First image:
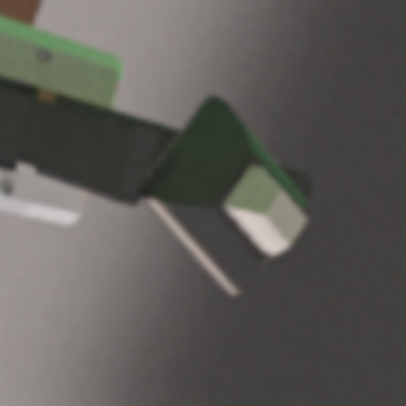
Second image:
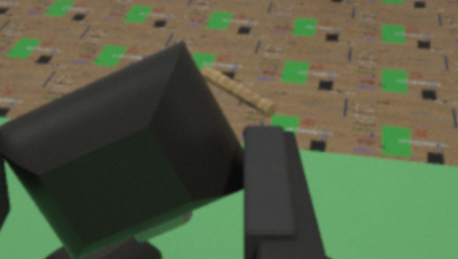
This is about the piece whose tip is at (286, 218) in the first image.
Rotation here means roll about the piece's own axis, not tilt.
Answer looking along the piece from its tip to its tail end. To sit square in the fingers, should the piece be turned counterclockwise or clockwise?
counterclockwise
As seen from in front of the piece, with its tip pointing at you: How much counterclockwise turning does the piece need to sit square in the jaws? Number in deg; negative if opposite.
+25.9
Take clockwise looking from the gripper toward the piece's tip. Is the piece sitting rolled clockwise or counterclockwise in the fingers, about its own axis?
counterclockwise
